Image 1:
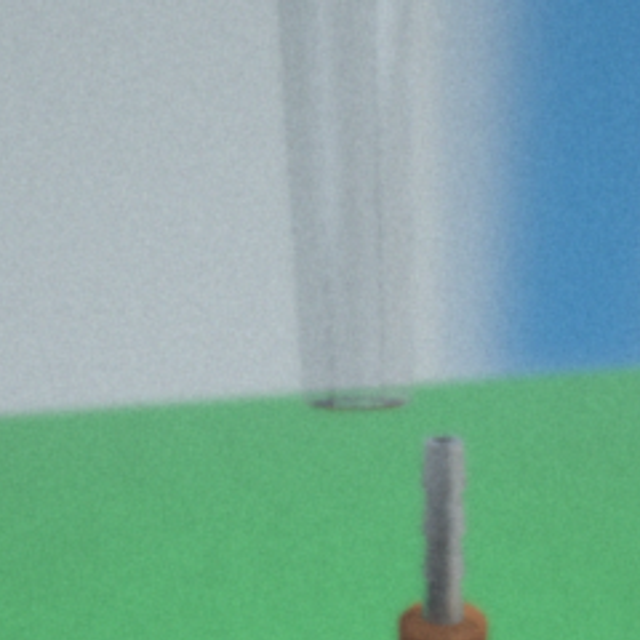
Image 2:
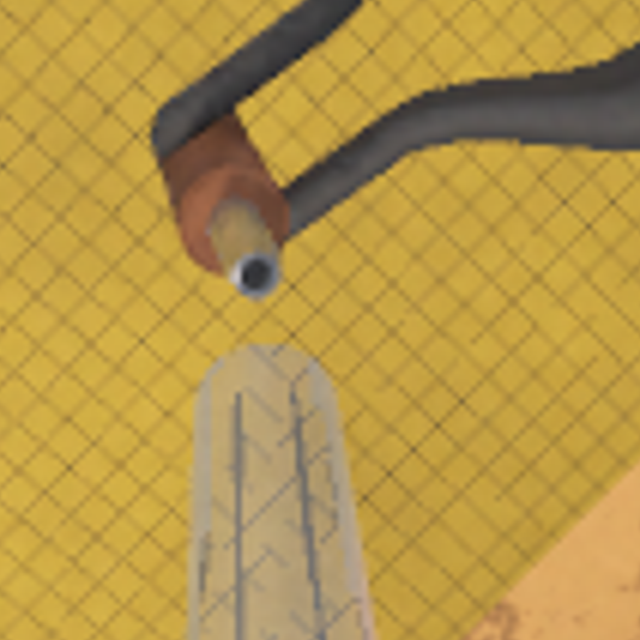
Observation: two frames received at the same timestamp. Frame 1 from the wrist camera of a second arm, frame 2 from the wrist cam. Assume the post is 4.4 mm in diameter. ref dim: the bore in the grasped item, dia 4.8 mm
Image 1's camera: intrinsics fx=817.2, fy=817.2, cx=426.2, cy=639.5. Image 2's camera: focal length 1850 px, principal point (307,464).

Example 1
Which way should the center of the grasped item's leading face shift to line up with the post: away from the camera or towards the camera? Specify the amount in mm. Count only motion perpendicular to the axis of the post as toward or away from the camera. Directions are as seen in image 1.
5.4 mm towards
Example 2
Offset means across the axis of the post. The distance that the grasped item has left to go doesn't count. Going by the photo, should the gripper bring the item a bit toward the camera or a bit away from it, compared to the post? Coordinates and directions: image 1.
A bit toward the camera, 5.4 mm.
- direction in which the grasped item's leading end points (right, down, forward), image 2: [-0.04, -0.39, 0.92]
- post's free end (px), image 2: (256,275)
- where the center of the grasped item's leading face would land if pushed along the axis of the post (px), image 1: (359,426)
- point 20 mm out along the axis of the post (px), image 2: (288,350)
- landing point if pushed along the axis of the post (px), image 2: (263,401)
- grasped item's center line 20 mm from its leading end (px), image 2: (273,525)
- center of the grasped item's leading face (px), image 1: (358,403)
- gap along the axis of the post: 2.1 mm
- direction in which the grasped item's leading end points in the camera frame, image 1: [0.01, 0.92, 0.39]
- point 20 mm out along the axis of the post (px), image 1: (445,185)
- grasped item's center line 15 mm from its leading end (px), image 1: (351,225)
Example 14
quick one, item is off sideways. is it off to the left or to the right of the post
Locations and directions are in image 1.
to the left
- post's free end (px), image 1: (443,440)
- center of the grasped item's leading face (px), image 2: (266,409)
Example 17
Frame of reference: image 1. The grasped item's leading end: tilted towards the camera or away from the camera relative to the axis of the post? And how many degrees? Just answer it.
5.8° towards
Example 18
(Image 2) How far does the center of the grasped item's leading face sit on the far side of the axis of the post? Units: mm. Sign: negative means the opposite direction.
9.0
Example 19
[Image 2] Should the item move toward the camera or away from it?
toward
